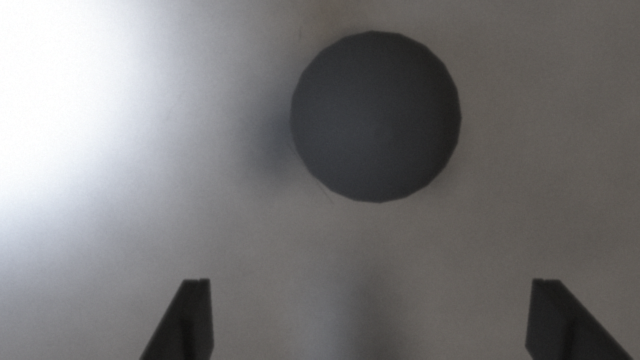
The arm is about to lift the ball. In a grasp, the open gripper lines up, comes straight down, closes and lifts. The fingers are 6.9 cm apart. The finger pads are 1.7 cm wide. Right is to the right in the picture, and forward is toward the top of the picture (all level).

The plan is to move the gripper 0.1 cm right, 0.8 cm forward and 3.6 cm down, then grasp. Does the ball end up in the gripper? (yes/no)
no

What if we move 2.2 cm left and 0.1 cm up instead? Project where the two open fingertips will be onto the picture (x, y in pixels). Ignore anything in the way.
[109, 315] and [427, 315]
